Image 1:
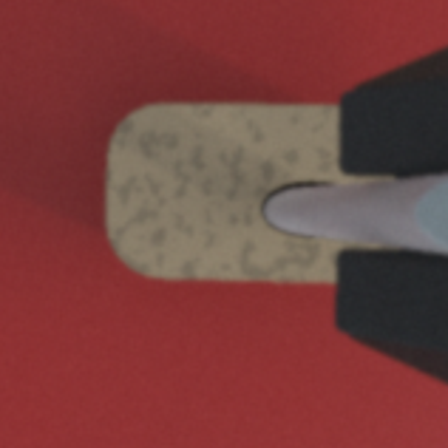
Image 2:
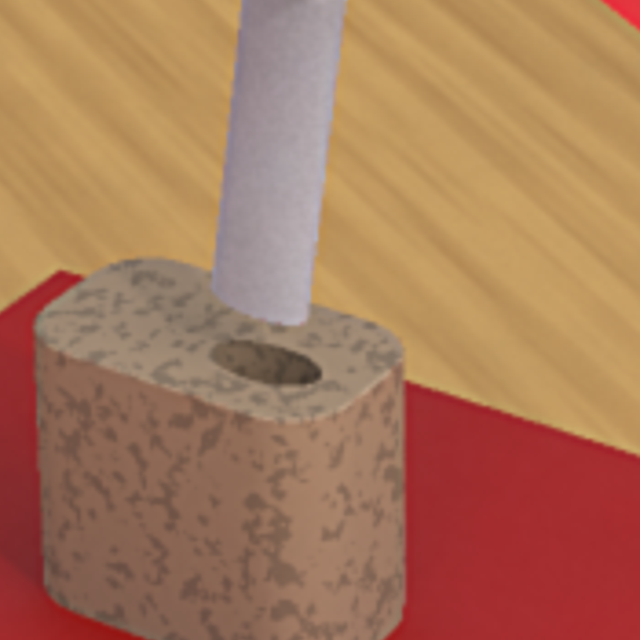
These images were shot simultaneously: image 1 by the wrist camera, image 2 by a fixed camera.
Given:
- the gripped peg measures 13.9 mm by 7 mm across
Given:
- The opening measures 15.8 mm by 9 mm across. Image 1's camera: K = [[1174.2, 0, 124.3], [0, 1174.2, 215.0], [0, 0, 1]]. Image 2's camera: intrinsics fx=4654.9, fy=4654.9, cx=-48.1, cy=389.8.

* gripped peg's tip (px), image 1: (310, 211)
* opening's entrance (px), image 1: (312, 209)
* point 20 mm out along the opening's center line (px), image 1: (322, 213)
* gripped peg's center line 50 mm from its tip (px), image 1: (397, 212)
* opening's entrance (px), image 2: (265, 363)
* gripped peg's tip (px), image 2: (258, 304)
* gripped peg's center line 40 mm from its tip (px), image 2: (291, 23)
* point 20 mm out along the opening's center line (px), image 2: (263, 223)
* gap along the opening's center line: 8 mm
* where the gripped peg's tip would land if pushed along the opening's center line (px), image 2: (259, 361)
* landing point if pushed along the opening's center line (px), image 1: (306, 209)
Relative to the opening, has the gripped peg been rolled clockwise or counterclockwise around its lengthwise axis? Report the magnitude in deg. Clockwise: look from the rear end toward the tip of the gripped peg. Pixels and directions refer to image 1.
0°
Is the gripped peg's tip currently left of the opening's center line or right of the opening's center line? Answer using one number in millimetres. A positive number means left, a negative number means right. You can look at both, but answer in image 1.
1
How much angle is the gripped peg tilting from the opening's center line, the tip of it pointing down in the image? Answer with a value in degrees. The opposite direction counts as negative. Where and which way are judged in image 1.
2
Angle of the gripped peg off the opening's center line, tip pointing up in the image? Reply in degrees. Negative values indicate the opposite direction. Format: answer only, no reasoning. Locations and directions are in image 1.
-2
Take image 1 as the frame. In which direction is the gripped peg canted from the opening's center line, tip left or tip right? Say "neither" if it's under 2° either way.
left
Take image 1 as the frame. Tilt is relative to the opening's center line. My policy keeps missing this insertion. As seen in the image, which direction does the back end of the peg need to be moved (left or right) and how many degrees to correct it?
Left, 6 degrees
